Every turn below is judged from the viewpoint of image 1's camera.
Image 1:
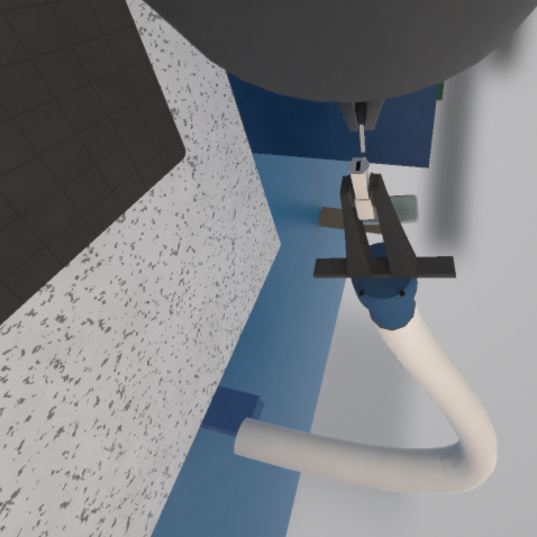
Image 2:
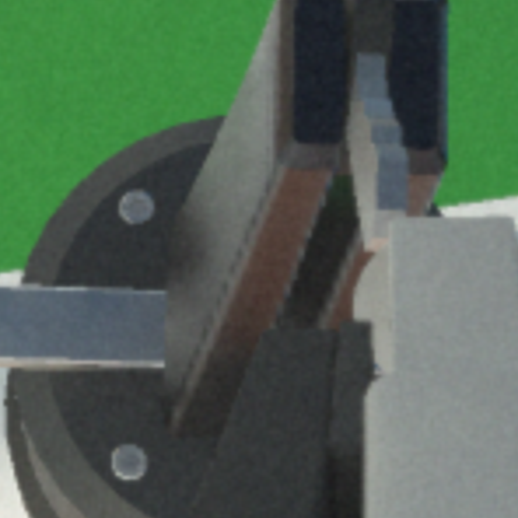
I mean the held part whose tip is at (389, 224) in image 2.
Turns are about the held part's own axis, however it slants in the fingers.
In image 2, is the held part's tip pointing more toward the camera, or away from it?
Toward
